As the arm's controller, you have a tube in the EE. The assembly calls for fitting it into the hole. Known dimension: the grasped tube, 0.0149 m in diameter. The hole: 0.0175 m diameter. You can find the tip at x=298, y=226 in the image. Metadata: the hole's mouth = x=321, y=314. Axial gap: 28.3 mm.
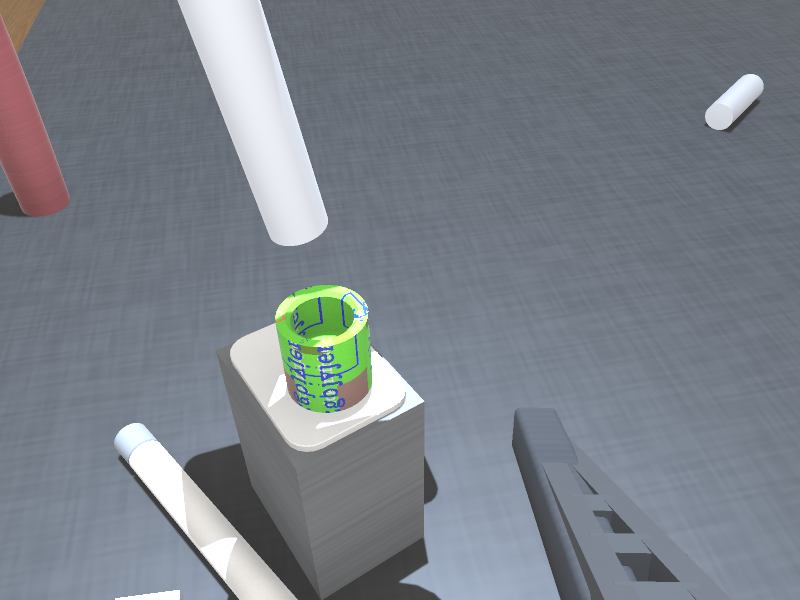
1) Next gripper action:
Swing the tube's top 9° right, pivoting on its tip. Move the tube 3 mm right and 2 mm closer to the camera. Then slide it straight in.
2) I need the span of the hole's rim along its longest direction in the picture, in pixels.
65 px
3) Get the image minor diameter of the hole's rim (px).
43 px
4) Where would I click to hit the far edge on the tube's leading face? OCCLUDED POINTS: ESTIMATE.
x=296, y=209
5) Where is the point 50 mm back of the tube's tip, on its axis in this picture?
x=229, y=29
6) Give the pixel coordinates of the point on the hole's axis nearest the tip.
x=311, y=228
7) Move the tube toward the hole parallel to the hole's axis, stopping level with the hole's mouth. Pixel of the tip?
x=310, y=312
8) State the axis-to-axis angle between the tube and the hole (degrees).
10°
